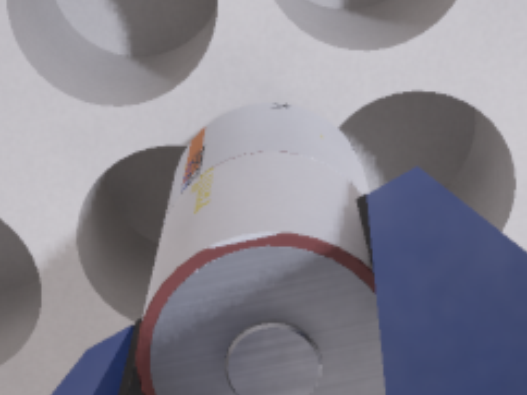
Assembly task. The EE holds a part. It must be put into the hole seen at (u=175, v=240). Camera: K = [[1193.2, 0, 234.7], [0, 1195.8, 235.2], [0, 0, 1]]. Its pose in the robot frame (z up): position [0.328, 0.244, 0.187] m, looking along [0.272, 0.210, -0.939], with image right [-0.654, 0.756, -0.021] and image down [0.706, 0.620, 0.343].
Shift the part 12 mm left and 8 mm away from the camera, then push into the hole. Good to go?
Yes. It's already straight, so go ahead.

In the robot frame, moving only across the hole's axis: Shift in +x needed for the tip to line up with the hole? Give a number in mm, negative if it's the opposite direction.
13

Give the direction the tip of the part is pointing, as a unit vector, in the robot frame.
[0.00, 0.00, -1.00]

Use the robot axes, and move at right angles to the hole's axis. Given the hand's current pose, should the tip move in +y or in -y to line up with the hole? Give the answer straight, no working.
-y

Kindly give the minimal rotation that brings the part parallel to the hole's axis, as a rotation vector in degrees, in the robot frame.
[0, 0, 0]

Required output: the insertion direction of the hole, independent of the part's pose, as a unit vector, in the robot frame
[0.00, 0.00, -1.00]

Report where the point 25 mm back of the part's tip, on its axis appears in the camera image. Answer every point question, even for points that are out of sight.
(271,265)

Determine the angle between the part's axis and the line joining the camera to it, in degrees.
18.2°

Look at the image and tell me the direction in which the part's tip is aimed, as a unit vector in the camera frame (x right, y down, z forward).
[0.02, -0.34, 0.94]

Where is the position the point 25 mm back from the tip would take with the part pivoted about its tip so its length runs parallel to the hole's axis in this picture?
(271,265)

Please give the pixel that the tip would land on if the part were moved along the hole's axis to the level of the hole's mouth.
(269,196)
